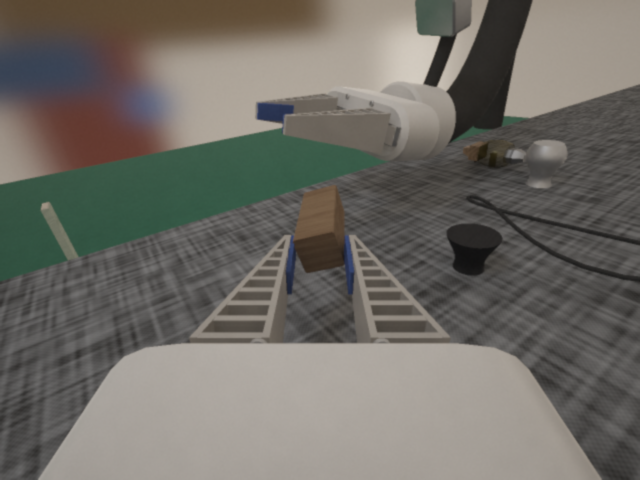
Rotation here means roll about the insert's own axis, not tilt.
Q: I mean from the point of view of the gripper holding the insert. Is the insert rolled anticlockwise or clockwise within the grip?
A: anticlockwise
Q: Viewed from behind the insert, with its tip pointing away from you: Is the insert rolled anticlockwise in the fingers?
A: yes
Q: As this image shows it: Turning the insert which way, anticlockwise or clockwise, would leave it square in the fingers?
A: clockwise
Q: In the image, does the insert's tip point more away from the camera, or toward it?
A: away
